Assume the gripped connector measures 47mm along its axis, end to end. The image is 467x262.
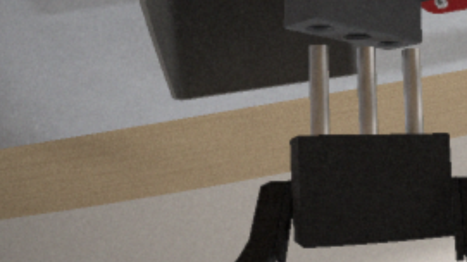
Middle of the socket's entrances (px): x=357, y=36
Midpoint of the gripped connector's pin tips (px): x=365, y=48
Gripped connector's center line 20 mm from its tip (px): x=368, y=128
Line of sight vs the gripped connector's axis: 77 deg
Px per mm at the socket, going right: 4.0
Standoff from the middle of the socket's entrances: 2.5 mm
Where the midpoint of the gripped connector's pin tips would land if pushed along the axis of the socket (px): x=365, y=38
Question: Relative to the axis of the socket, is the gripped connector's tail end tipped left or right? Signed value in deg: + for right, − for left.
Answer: 1
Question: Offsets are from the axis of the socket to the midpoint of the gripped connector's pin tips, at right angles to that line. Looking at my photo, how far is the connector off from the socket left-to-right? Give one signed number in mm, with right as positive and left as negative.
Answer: +2.2 mm
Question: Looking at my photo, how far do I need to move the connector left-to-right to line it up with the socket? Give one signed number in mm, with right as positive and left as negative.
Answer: -2.2 mm
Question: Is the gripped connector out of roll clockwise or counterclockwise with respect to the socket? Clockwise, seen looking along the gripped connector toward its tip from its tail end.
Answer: Counterclockwise
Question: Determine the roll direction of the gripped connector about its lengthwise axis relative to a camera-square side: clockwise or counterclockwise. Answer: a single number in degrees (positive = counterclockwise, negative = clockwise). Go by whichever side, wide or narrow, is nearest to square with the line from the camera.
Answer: -16
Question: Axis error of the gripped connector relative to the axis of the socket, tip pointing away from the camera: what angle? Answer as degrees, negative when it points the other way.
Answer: 1
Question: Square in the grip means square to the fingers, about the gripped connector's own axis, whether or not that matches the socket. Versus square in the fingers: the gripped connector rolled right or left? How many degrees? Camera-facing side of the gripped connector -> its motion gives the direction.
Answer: Right, 22 deg
